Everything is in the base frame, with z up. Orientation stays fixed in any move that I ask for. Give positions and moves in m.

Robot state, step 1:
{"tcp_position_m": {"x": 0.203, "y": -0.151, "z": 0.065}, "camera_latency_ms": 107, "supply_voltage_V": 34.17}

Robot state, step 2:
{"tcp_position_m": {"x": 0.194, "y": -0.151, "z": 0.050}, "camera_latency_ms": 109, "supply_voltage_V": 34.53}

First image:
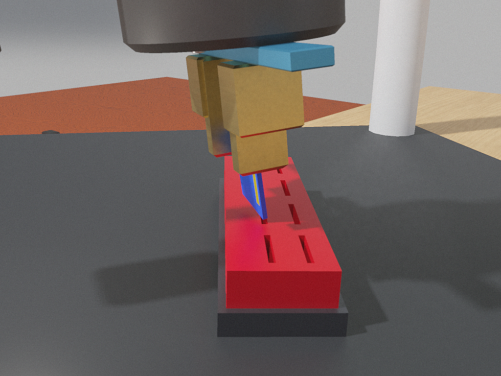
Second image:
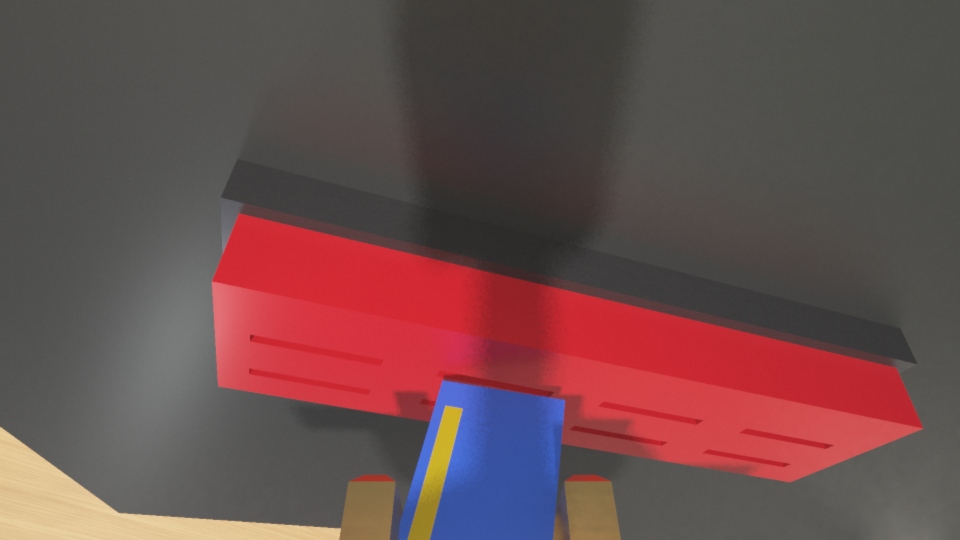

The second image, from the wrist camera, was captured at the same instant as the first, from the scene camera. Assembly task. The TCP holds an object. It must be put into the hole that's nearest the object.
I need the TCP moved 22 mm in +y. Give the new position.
{"x": 0.194, "y": -0.129, "z": 0.050}

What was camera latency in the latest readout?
109 ms

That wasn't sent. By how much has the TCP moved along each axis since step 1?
{"x": -0.009, "y": 0.000, "z": -0.015}

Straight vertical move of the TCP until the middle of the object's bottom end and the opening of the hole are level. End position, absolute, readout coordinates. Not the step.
{"x": 0.194, "y": -0.151, "z": 0.047}
